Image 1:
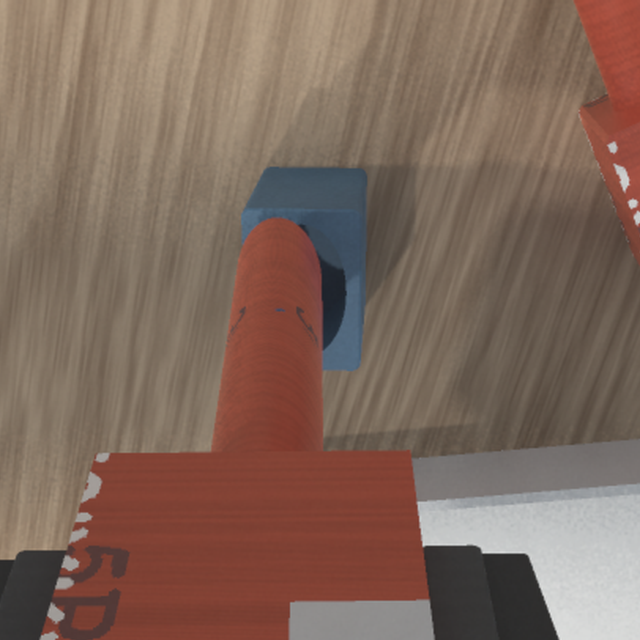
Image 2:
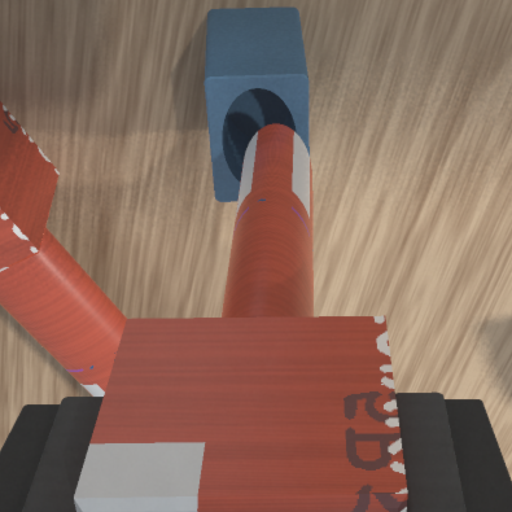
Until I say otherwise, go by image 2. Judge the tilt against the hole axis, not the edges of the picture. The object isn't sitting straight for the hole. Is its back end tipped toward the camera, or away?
Toward

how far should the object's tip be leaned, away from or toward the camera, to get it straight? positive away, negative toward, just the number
-7°

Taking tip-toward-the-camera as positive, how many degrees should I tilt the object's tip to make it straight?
7 degrees

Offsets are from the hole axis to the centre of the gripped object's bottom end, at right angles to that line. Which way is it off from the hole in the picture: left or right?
Right

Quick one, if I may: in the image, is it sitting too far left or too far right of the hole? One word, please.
right

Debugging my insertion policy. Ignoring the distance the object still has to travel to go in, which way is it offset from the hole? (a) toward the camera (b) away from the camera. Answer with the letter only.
b

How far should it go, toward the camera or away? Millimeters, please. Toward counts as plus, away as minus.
+4.3 mm

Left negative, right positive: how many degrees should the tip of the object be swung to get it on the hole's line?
-4°

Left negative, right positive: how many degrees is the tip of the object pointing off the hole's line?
4°
